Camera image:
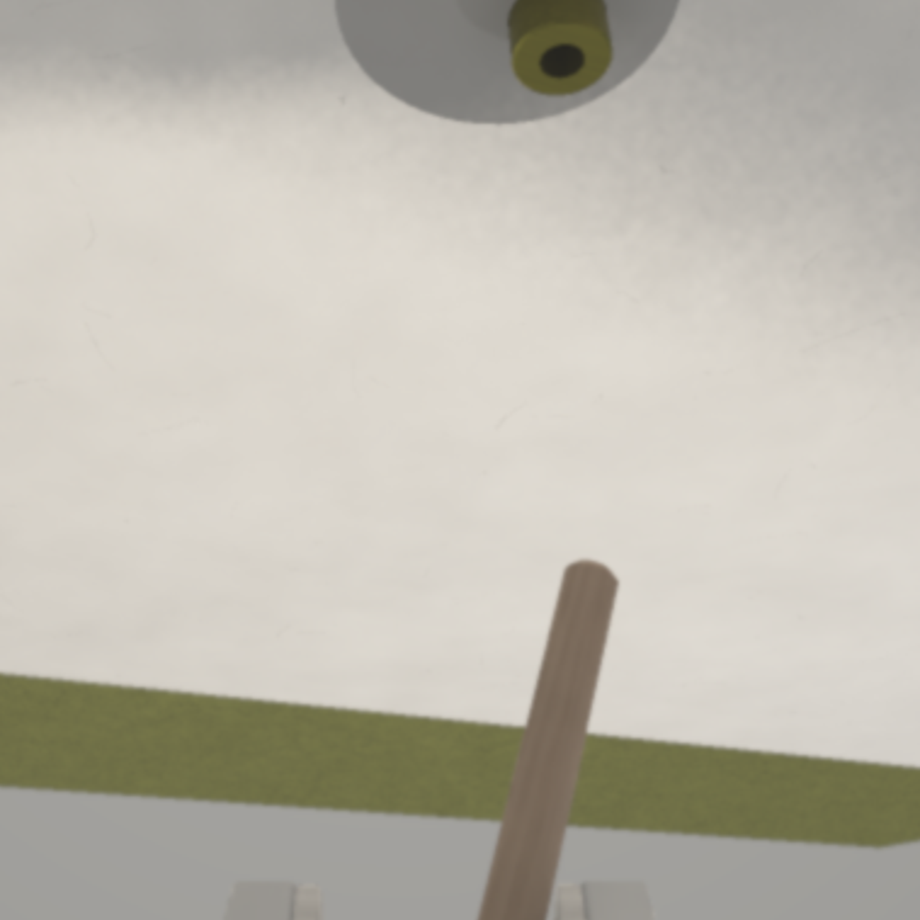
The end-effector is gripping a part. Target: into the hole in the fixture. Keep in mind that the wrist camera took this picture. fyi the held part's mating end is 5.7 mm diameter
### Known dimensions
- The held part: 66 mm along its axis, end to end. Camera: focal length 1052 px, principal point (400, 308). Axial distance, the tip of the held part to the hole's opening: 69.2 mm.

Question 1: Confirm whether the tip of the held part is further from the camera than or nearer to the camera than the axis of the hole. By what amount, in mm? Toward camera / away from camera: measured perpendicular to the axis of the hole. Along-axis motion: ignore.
further, 5.1 mm

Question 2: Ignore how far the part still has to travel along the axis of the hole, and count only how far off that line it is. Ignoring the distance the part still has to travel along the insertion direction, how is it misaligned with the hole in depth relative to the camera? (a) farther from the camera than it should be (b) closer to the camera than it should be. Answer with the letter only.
a

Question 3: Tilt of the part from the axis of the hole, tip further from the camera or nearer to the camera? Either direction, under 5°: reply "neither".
neither

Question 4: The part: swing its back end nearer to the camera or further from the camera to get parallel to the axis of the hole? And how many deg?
further, 4°

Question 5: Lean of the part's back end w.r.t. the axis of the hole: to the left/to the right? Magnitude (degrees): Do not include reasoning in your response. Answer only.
left, 18°

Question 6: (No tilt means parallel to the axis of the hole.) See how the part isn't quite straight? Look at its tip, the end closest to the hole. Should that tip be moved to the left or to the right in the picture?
Left

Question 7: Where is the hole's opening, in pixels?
(562, 61)

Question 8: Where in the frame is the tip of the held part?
(593, 567)

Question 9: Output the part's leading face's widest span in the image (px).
37 px

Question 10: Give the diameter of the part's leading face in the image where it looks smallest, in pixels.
14 px

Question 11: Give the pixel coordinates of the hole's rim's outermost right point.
(585, 57)

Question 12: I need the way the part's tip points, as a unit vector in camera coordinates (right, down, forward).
[0.31, -0.78, 0.54]

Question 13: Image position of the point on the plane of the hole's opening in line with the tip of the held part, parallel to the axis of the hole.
(543, 91)

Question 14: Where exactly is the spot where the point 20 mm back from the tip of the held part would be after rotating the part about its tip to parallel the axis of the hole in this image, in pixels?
(615, 776)

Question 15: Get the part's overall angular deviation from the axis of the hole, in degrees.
18°
